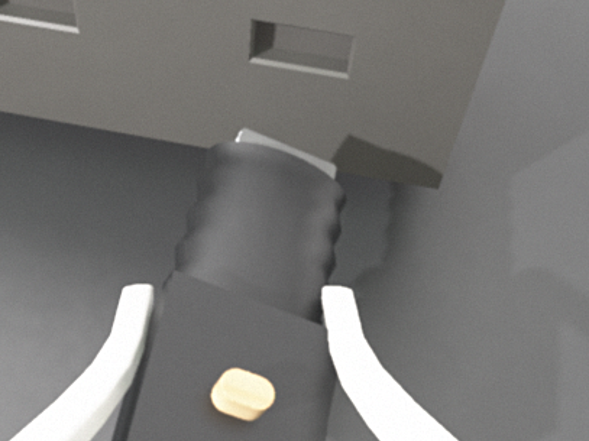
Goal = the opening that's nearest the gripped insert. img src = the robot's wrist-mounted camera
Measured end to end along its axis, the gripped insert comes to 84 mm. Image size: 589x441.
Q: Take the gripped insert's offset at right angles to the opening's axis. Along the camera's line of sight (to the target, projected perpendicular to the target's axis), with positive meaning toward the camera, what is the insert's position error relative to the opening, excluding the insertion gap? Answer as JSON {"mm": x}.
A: {"mm": -11}

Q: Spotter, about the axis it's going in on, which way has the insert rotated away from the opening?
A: Clockwise

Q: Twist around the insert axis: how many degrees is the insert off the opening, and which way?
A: 17°, clockwise

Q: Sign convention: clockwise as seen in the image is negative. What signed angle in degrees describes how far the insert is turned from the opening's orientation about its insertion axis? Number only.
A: -17

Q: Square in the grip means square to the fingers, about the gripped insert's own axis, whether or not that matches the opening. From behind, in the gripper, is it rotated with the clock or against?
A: with

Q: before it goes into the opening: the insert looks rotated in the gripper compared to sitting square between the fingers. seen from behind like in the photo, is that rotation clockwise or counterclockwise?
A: clockwise
